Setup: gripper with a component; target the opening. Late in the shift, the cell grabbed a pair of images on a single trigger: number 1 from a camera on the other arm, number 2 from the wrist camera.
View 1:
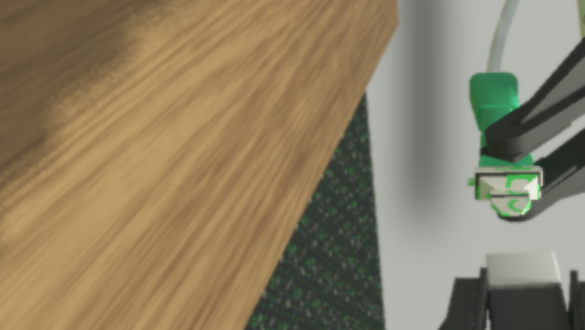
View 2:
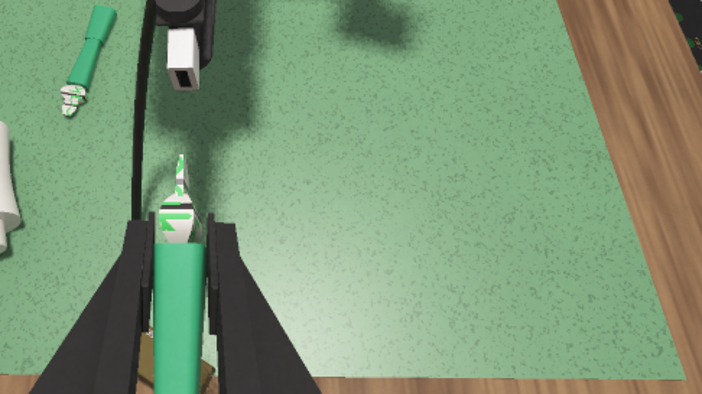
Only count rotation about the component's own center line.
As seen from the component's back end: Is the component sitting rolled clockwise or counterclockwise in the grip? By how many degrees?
Counterclockwise, 8°

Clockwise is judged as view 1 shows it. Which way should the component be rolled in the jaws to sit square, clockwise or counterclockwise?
Counterclockwise

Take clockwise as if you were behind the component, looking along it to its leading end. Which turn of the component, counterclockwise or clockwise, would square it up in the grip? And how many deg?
Clockwise, 8°
